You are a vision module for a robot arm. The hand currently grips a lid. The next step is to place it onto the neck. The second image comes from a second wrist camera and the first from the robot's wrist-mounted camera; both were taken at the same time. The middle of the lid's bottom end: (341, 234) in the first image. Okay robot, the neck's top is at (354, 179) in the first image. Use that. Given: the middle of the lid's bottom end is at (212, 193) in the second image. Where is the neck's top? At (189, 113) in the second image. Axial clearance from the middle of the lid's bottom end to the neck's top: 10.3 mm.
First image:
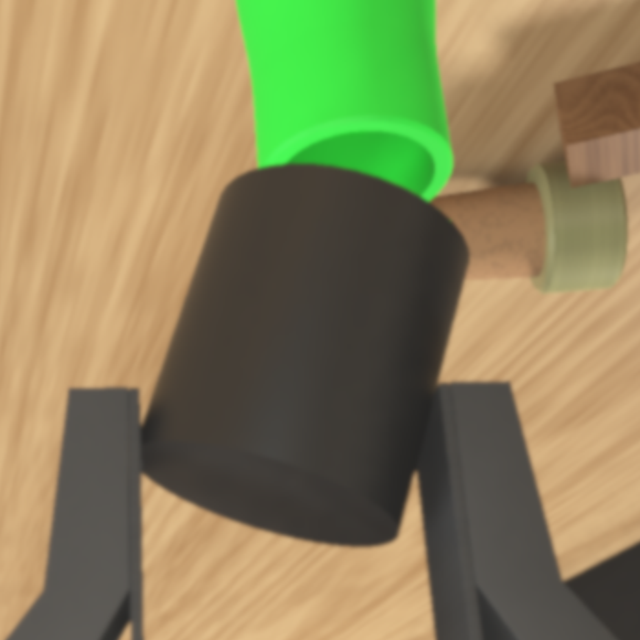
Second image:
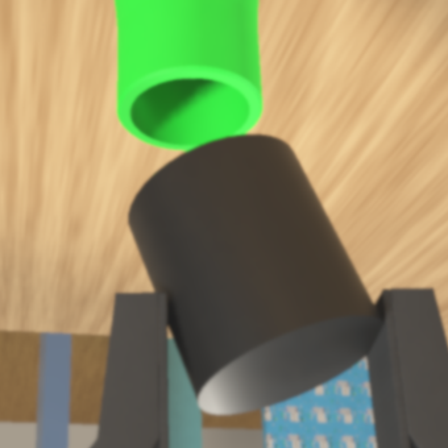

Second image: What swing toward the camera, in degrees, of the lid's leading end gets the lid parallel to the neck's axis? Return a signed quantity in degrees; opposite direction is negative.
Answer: 5
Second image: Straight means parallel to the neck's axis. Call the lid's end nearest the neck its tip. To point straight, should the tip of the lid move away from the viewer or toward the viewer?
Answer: toward
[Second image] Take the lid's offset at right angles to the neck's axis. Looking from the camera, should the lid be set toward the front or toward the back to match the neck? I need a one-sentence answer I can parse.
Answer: It should be set toward the front.
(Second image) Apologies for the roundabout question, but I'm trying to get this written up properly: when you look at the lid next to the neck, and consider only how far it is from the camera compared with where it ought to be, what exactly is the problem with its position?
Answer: It's too far from the camera
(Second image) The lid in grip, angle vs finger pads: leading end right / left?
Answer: left
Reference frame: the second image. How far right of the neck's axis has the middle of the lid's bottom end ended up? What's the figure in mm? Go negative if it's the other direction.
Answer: 3
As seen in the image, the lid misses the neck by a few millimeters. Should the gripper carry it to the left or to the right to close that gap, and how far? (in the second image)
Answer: To the left, 3 mm
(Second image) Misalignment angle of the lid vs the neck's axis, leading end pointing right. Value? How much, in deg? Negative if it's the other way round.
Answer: -19
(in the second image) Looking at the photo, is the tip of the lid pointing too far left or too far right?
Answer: It's pointing too far left.
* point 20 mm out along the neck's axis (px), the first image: (372, 340)
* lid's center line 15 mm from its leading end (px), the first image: (302, 365)
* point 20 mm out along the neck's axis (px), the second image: (193, 239)
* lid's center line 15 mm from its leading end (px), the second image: (251, 279)
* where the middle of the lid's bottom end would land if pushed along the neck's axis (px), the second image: (210, 132)
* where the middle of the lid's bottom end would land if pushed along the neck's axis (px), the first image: (332, 152)
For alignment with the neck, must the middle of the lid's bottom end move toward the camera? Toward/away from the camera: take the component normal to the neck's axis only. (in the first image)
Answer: no
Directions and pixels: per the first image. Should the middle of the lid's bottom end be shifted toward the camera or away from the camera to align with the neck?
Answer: away
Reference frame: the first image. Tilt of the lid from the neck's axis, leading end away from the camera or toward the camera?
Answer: toward
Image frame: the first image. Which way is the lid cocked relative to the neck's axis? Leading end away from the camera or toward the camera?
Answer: toward
